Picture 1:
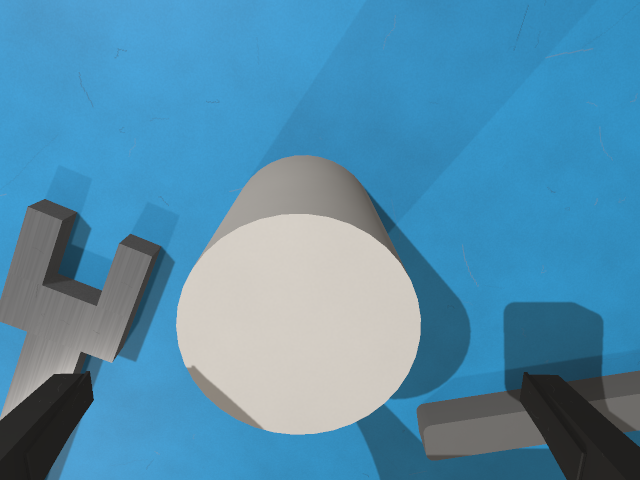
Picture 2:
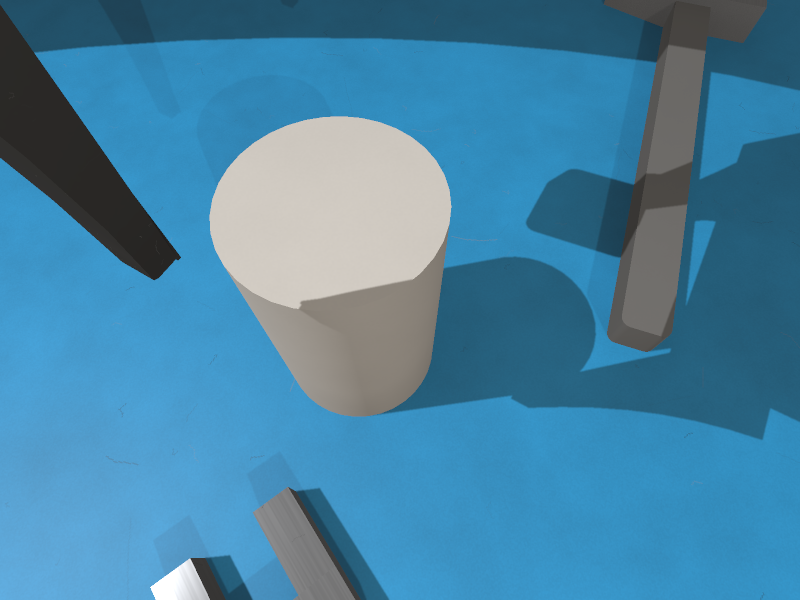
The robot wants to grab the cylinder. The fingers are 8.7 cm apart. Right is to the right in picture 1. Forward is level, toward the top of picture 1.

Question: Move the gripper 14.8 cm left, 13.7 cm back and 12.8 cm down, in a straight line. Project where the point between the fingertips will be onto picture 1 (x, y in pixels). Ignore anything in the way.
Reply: [25, 477]

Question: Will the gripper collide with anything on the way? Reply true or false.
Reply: true
